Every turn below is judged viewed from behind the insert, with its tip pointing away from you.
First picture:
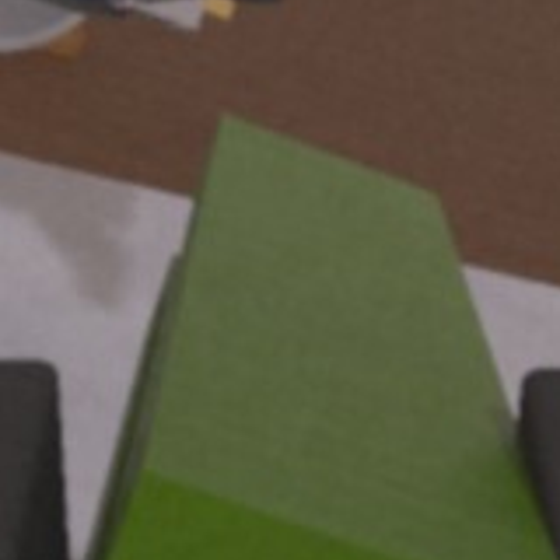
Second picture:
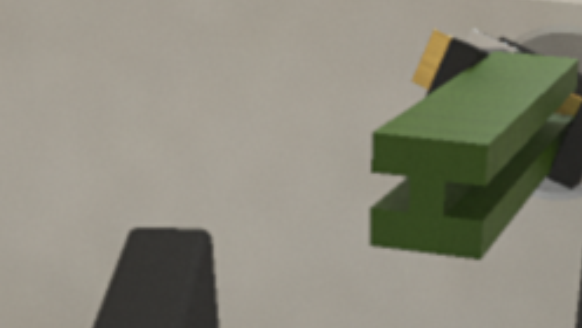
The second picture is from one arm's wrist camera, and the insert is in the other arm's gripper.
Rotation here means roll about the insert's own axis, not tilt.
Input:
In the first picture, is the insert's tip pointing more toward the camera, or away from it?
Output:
Away
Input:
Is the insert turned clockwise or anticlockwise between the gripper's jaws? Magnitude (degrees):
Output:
20 degrees clockwise
